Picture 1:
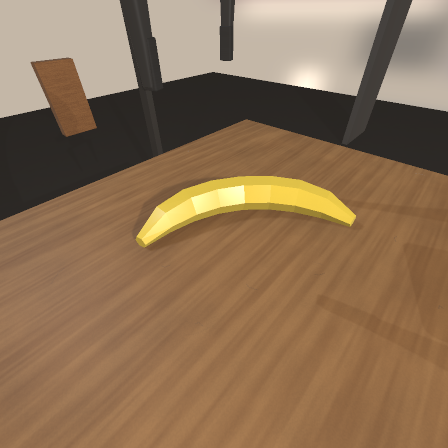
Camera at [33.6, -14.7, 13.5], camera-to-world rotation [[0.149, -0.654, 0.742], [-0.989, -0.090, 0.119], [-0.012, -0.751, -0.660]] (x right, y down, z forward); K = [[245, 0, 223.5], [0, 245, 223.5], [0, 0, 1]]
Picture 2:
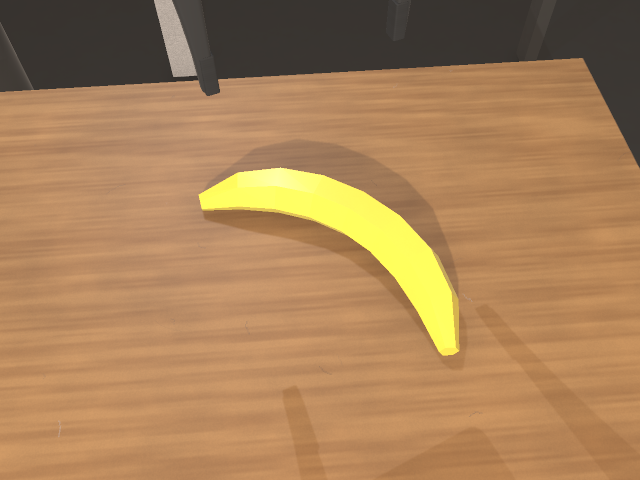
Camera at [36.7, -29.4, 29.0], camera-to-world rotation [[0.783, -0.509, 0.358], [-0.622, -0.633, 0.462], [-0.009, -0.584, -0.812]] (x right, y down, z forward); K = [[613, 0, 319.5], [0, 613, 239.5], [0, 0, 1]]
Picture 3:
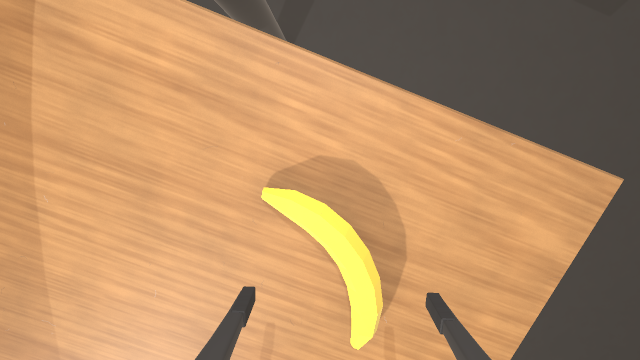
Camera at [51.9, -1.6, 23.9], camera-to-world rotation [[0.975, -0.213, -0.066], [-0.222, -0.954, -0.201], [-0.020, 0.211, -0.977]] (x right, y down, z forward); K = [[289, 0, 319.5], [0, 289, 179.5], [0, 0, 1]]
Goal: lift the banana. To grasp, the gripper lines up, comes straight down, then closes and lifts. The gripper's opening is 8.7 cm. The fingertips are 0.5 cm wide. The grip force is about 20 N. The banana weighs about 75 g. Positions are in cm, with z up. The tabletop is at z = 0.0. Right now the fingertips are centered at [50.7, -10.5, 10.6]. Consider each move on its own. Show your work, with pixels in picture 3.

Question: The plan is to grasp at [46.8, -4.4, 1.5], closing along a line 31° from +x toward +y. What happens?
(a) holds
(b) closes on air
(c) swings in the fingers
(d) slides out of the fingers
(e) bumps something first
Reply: Open fingertips: [233, 204] and [310, 129]
Their height above the table: 1.5 cm
Way in: clear.
Between the pads: nothing. They close 1.7 cm to the side of it.
Answer: b

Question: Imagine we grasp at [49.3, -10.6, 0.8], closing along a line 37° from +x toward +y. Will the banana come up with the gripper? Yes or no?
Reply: Open fingertips: [286, 265] and [352, 192]
Their height above the table: 0.8 cm
Way in: clear.
The fingers overlap it by 1.7 cm from their tips.
Width at the pads: 2.7 cm
Once gripped, the pads press on it head-on.
Weight: about 75 g
Center of mass: [343, 262], 3.7 cm horizontally from the middle of where it's gripped
The pads can hold that.
Answer: Yes
